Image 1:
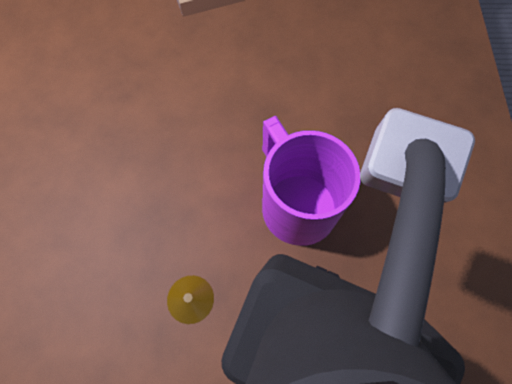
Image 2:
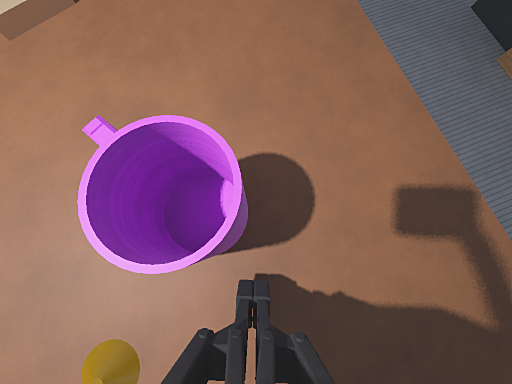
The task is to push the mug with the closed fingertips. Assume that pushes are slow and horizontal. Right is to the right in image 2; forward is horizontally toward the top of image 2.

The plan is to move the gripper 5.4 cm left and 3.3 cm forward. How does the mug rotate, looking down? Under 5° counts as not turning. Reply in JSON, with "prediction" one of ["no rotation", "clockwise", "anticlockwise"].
{"prediction": "clockwise"}
